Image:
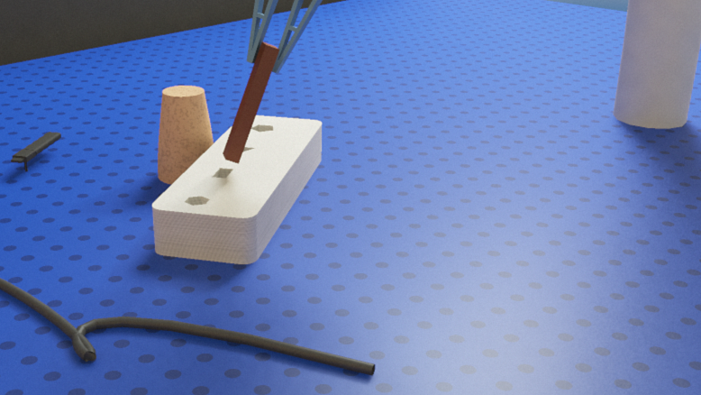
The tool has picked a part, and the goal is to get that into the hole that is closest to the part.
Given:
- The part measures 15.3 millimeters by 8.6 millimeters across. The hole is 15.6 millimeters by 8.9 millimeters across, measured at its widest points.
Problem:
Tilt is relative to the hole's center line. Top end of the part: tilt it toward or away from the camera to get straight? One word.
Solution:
toward
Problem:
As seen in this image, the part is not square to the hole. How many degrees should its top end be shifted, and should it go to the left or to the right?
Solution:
21 degrees, to the left
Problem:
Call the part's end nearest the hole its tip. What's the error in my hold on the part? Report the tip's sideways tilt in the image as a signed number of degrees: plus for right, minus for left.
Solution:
-21°
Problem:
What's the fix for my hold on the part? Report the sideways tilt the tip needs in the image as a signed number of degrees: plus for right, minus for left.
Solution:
21°
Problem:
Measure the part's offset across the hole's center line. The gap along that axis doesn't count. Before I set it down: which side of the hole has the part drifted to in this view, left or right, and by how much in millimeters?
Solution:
Right, 5.2 millimeters
